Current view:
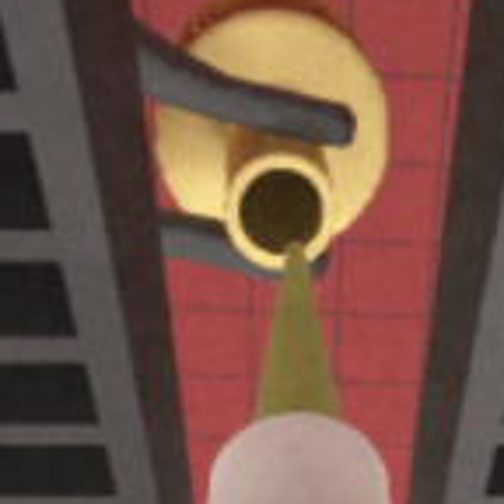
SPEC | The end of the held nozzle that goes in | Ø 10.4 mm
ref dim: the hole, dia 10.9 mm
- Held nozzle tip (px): (295, 249)
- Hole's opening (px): (281, 212)
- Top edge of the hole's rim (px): (280, 167)
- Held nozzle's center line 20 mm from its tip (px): (296, 339)
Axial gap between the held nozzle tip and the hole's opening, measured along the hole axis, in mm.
Unclear from nearly end-on: probably 21 to 44 mm. A look from the side would settle it.
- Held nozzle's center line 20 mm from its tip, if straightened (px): (301, 296)
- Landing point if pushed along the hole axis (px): (288, 197)
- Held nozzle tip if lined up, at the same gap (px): (287, 265)
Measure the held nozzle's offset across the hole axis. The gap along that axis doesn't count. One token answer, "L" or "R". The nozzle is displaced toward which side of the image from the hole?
R
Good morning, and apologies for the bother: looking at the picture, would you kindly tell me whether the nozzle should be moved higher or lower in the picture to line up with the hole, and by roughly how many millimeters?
Lower, by 2 mm
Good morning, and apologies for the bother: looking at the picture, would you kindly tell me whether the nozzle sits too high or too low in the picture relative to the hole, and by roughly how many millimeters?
Too high, by 2 mm
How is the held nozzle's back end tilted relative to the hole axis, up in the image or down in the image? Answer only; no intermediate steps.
Down
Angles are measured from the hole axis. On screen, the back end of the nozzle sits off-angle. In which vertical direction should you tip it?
Up
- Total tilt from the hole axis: 13.2 degrees
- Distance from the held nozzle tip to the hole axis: 2 mm
